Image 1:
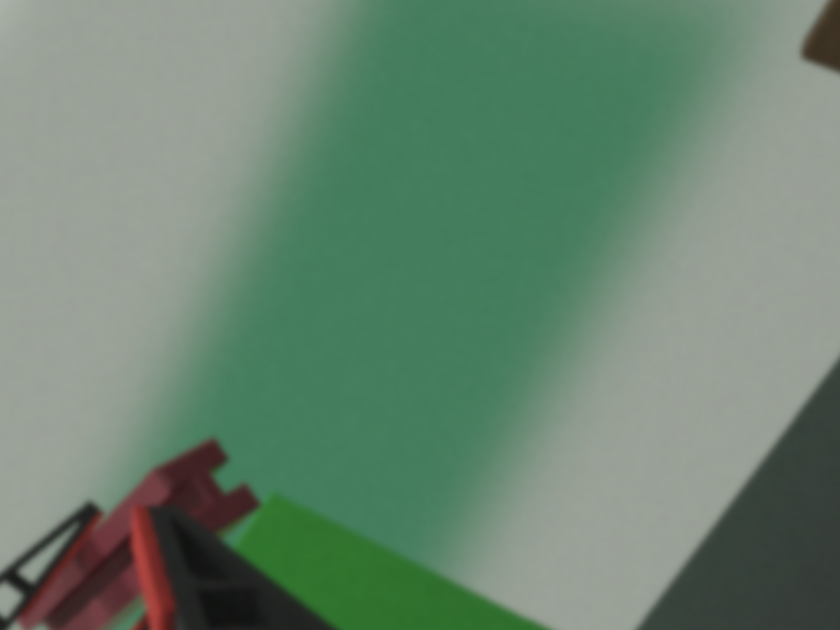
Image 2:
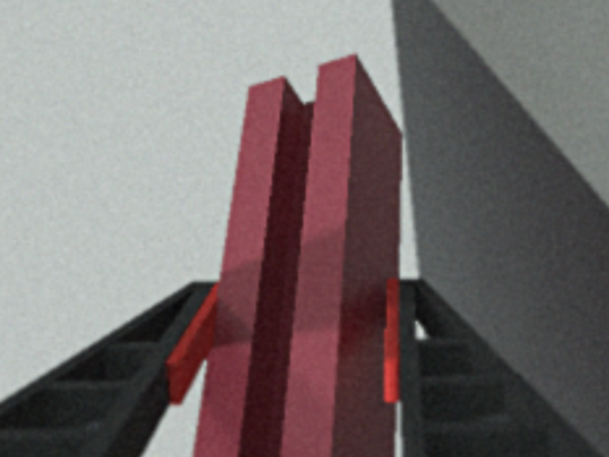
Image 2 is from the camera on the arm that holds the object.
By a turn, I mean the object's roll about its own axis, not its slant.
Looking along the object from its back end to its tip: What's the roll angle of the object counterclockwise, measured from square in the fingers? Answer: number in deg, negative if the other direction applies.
+22

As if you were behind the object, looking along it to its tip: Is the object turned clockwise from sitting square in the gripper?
No

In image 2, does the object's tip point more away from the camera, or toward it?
Away
